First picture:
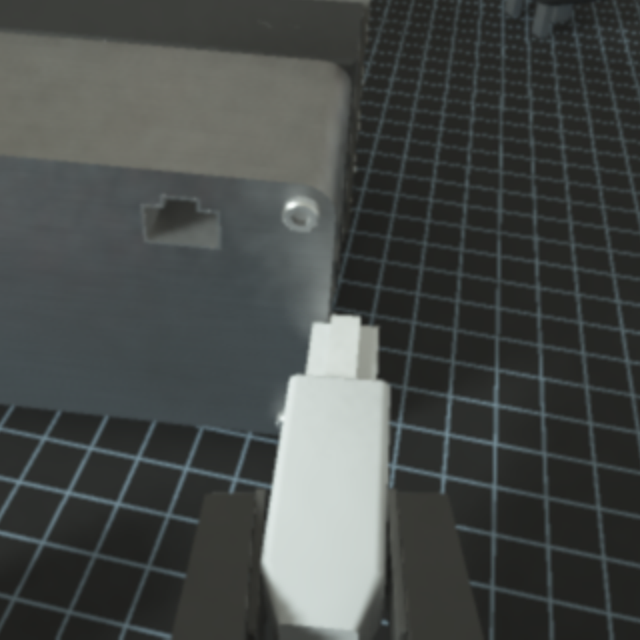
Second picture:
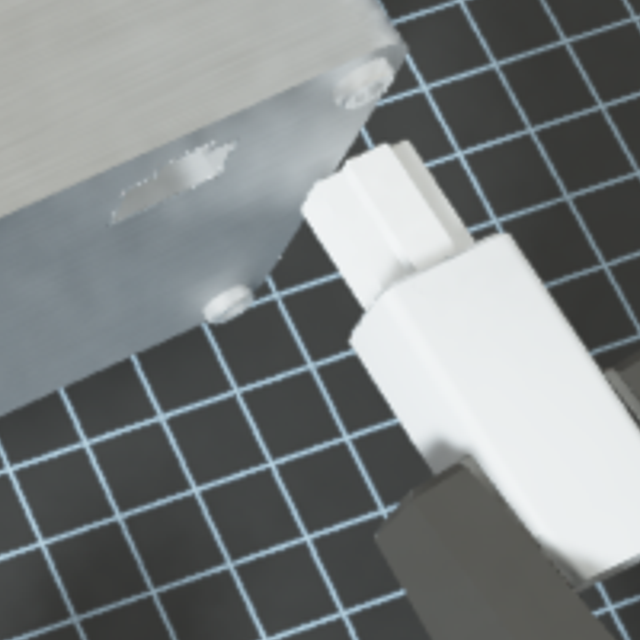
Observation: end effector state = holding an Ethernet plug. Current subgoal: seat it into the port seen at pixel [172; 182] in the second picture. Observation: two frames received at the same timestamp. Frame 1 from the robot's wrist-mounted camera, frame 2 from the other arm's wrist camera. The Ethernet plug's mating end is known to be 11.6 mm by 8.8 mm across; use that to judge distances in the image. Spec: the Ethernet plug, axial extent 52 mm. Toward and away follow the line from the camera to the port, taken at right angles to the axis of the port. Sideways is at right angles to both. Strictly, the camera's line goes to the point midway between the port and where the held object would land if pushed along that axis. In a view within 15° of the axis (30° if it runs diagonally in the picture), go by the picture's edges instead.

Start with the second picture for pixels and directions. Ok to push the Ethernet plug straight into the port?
Not yet. Twist the Ethernet plug 3.2° clockwise, as seen from its back end. Shift the Ethernet plug 1.58 cm left and 3.25 cm closer to the camera. Then guide it straight in.
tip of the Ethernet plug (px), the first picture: x=345, y=336
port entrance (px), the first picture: x=181, y=226
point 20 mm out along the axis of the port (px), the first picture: x=148, y=314
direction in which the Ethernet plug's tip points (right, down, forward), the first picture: [0.09, -0.56, 0.82]
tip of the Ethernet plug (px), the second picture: x=352, y=173
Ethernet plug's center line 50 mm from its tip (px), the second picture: x=602, y=557
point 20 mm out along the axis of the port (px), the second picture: x=275, y=347
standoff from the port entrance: 0.01 cm
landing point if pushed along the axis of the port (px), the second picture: x=352, y=172
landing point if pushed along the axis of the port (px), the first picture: x=345, y=336
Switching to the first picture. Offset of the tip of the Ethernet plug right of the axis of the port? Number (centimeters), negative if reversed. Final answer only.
+3.17
